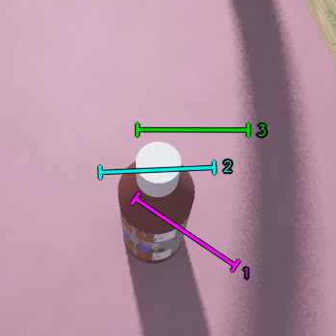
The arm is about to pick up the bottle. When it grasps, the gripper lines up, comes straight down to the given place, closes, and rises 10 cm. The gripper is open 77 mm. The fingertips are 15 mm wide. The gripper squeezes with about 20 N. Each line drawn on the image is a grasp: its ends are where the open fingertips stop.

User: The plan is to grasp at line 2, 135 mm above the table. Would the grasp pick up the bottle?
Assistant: Yes.
